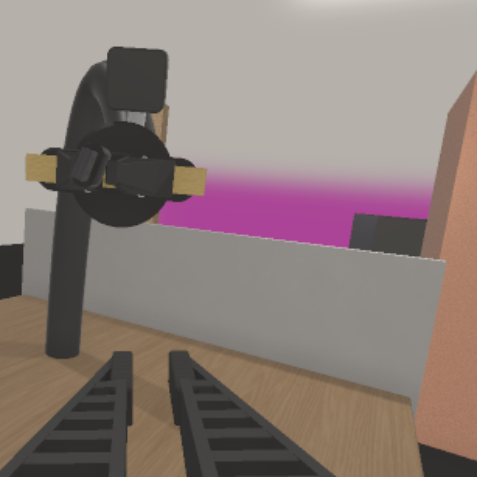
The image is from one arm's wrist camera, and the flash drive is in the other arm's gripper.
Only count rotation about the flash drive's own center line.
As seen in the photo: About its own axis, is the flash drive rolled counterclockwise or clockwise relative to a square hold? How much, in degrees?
clockwise, 18 degrees
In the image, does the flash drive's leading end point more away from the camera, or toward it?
toward
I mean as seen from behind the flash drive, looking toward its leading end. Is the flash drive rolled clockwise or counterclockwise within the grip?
counterclockwise
